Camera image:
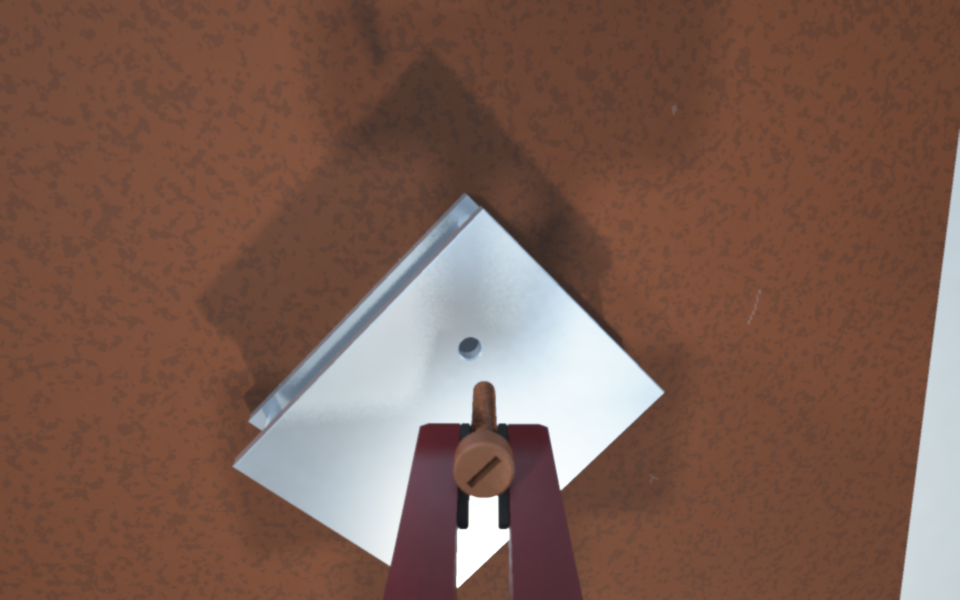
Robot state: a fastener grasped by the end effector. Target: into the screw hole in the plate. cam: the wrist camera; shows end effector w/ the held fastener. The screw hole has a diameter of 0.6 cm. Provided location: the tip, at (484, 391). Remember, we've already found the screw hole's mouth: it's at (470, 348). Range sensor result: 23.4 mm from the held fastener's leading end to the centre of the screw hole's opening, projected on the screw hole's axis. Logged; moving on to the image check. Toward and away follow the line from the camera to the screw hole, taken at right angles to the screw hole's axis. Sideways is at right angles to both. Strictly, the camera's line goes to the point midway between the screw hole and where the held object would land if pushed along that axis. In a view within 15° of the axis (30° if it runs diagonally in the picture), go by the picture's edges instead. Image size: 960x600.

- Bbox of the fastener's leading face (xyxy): [473, 380, 495, 401]
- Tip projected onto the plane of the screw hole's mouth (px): (465, 349)

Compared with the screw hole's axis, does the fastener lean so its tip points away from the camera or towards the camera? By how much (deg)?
Away, 12.0°
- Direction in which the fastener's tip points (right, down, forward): [0.01, -0.19, 0.98]
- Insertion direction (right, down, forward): [-0.20, -0.32, 0.93]
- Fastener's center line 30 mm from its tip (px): (483, 450)

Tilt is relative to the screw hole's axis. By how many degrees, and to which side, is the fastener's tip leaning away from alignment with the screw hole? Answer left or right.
7.6 degrees, right

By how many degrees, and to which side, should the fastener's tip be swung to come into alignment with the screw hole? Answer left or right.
7.6 degrees, left
